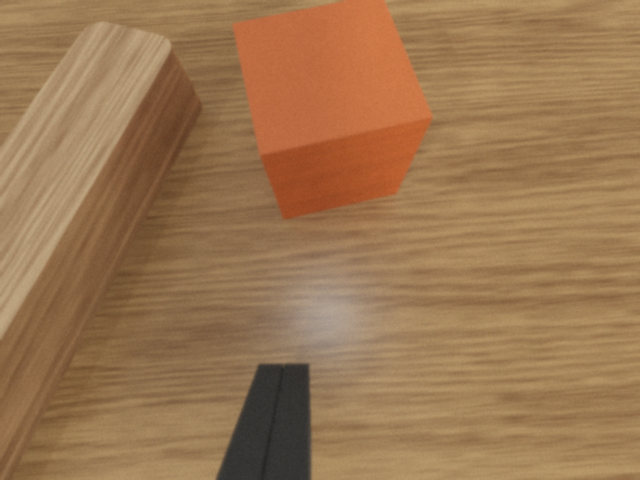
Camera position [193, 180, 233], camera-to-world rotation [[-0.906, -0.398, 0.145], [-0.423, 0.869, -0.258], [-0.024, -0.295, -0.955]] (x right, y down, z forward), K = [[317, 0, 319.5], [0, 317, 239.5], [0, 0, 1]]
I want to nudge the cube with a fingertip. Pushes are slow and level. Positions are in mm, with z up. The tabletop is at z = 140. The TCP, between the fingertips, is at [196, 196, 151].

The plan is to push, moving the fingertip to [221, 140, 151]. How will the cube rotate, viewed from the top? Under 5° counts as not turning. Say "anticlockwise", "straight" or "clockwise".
clockwise
